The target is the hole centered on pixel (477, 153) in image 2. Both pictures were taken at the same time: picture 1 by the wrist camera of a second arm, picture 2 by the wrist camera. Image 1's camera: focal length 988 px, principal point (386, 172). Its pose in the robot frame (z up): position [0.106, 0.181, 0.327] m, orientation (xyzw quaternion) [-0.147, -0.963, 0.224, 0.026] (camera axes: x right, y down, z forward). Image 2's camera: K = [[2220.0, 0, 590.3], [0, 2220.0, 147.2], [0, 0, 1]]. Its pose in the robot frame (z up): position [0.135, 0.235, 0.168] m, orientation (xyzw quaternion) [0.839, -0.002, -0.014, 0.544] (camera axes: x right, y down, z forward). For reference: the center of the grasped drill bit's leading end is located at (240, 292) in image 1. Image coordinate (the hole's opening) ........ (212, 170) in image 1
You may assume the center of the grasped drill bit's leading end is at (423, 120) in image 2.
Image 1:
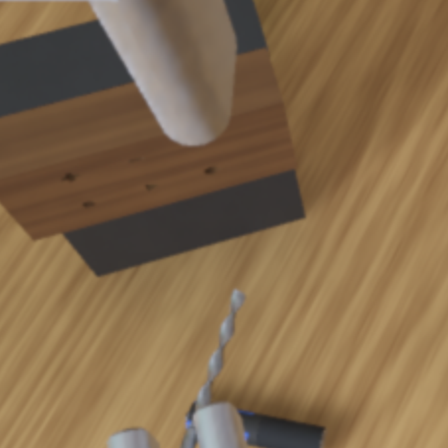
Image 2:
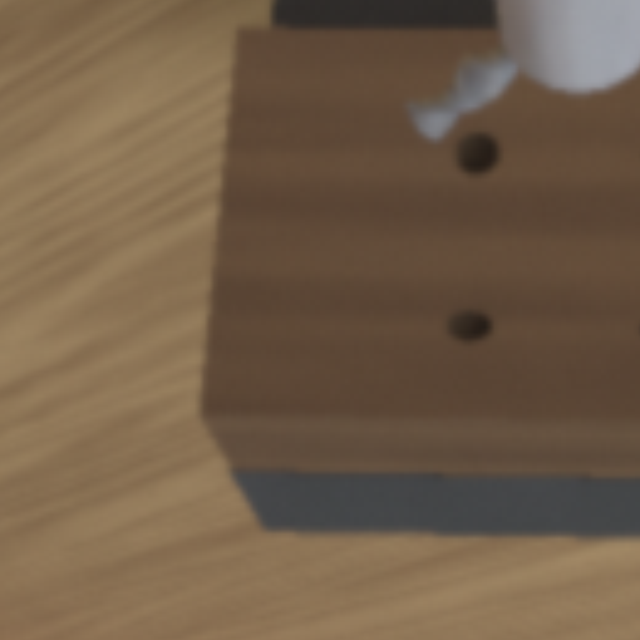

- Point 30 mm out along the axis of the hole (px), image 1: (237, 268)
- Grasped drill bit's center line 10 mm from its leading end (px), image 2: (491, 67)
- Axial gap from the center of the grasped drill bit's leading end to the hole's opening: 42.9 mm
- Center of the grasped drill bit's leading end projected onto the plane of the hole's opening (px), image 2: (466, 327)
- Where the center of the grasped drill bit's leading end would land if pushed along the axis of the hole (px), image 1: (201, 141)
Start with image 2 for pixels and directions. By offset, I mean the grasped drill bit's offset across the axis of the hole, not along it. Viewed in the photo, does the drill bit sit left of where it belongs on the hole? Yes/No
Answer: Yes
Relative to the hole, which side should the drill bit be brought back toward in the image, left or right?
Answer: Right
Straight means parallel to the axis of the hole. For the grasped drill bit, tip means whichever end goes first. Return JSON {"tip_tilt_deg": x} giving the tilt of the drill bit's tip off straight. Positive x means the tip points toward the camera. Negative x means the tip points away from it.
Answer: {"tip_tilt_deg": -8}
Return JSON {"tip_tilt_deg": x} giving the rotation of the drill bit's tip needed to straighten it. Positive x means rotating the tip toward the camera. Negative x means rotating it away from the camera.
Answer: {"tip_tilt_deg": 8}
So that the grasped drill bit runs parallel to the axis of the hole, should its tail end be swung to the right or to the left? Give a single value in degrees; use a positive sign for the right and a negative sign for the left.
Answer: -31
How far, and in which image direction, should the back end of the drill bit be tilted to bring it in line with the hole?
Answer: 31° to the left
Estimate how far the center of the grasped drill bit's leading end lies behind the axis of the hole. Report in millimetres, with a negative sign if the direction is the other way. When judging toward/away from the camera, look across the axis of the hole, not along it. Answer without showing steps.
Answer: -16.2
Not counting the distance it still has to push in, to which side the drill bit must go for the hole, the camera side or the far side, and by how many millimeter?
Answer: To the far side, 16.2 mm.
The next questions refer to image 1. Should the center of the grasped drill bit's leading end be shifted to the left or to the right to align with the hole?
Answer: Right
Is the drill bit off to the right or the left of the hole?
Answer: It's off to the left.
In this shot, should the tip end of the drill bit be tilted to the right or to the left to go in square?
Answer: It should be tilted to the left.
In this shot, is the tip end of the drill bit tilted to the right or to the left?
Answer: It's tilted to the right.
